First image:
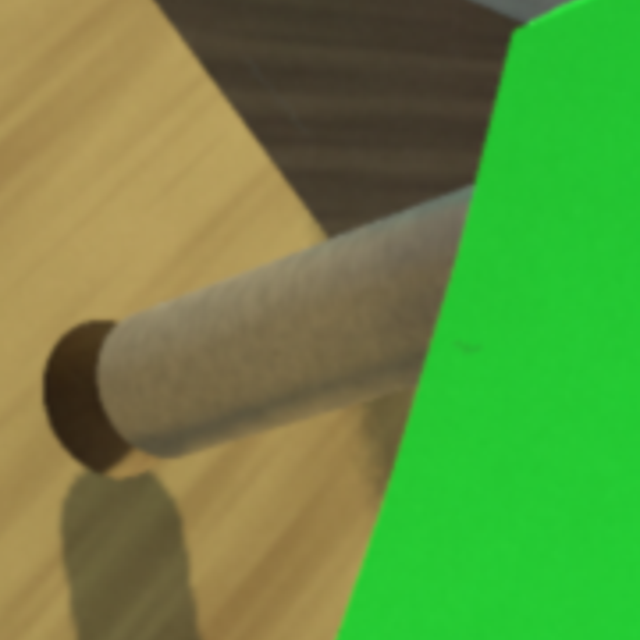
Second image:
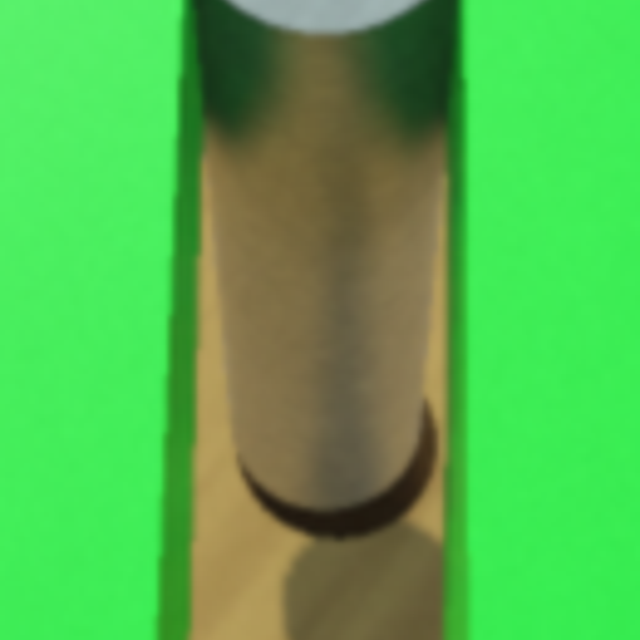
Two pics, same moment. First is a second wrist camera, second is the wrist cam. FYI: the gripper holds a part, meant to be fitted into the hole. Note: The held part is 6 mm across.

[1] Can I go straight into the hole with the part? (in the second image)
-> Yes. It's lined up and straight, so guide it straight in.
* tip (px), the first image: (162, 384)
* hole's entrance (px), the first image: (111, 398)
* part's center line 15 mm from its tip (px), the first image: (413, 298)
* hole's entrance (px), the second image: (336, 442)
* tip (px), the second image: (325, 416)
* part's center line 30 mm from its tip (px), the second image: (325, 26)
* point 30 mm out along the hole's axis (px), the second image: (341, 81)
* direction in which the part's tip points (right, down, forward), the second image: [0.05, 0.36, 0.93]
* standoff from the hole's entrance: 0.0041 m
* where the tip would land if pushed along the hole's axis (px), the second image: (325, 453)
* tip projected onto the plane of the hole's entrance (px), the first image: (102, 404)
